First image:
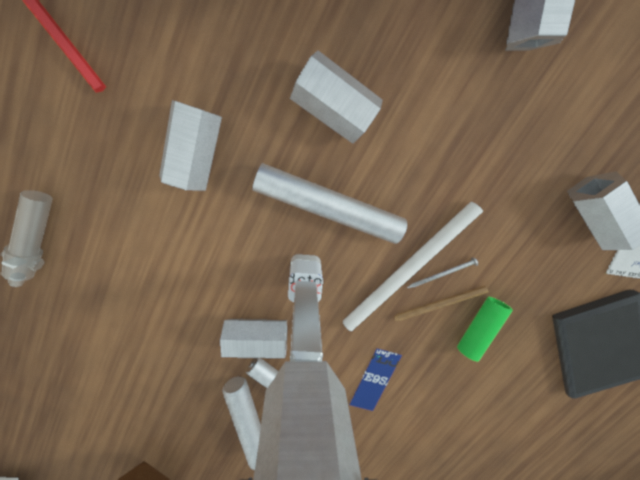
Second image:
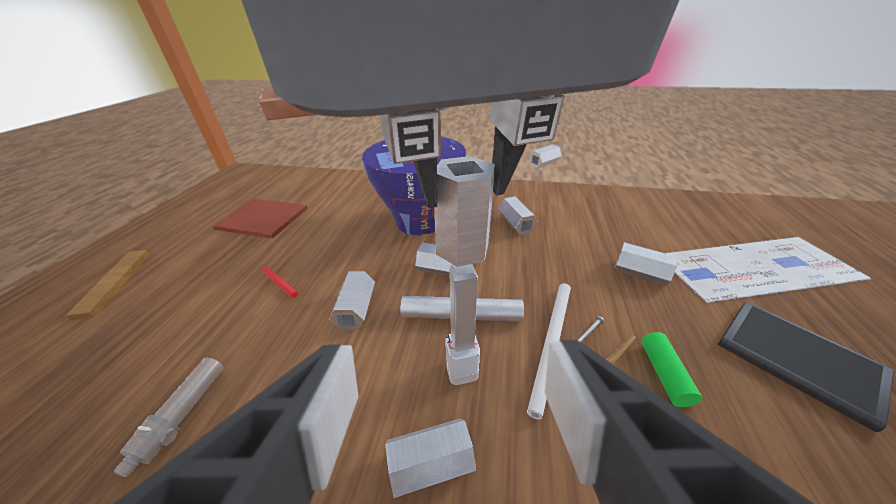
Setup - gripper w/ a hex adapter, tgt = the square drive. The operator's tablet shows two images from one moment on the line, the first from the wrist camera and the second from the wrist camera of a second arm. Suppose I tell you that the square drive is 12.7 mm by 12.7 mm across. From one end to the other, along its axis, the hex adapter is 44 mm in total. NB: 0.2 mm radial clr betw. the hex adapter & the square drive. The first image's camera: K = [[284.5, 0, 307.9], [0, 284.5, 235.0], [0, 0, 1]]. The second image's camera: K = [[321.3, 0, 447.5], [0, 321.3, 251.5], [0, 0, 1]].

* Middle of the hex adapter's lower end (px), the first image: (305, 388)
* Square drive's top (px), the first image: (305, 368)
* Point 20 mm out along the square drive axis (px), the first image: (305, 414)
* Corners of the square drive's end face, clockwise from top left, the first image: (293, 356), (320, 358), (317, 379), (291, 378)
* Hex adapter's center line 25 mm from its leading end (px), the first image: (307, 463)
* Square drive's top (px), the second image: (463, 268)
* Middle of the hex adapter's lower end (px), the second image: (462, 250)
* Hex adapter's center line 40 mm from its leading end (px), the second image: (464, 176)
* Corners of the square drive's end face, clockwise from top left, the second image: (451, 264), (470, 261), (475, 273), (456, 276)
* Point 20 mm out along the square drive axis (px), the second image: (463, 237)
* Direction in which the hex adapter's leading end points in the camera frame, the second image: [0.01, 0.79, 0.61]
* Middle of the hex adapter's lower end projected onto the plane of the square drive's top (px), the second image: (462, 266)
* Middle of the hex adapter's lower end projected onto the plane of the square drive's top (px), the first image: (305, 365)
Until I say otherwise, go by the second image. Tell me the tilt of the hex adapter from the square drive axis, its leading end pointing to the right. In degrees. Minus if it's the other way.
-1
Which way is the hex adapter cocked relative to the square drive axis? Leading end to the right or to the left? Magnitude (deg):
Left, 1 deg
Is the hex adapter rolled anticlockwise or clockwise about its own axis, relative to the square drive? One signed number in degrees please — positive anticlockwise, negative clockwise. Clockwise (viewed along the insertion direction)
4
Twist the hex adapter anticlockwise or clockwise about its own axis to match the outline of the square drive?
Clockwise
